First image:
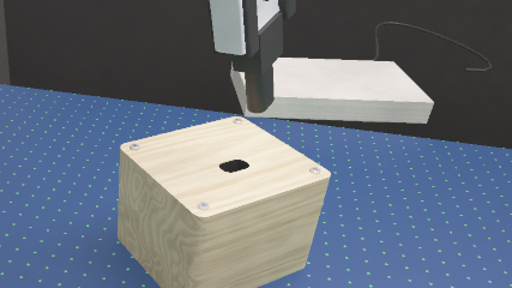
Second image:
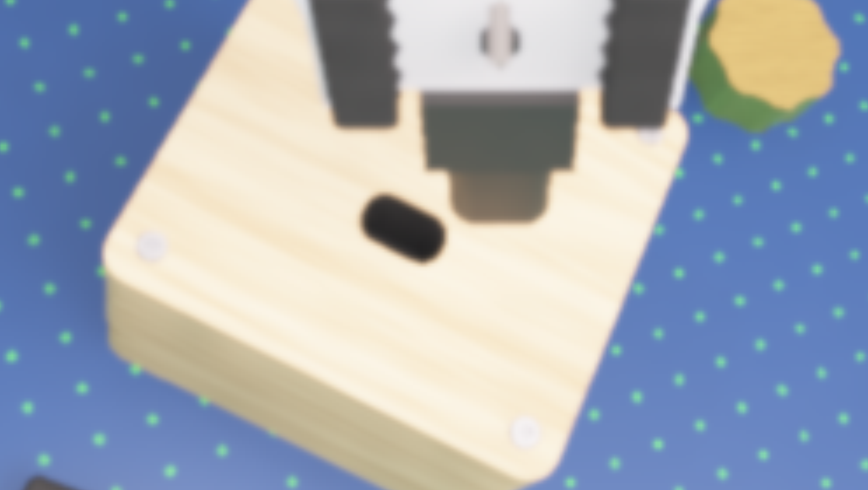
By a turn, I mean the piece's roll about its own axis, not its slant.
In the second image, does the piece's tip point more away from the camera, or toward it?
Away

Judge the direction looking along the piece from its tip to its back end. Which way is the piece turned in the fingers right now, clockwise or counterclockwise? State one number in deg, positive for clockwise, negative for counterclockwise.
0

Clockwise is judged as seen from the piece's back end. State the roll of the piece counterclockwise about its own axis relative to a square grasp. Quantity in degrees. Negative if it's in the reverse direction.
0
